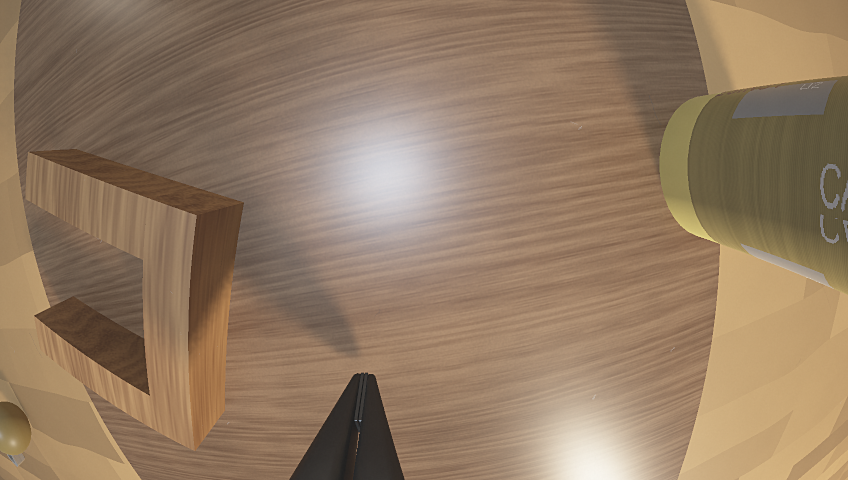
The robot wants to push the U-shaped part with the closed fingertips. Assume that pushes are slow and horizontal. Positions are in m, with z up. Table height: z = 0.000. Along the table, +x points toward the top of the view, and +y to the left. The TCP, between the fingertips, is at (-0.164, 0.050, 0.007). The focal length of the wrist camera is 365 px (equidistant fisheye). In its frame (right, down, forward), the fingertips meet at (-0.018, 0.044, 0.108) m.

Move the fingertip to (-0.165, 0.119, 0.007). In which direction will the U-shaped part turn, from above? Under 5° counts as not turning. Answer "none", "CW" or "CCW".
CW

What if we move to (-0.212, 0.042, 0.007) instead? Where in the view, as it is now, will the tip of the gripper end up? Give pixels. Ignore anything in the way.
(397, 478)

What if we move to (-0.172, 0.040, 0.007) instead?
(398, 401)

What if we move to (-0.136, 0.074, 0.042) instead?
(227, 352)
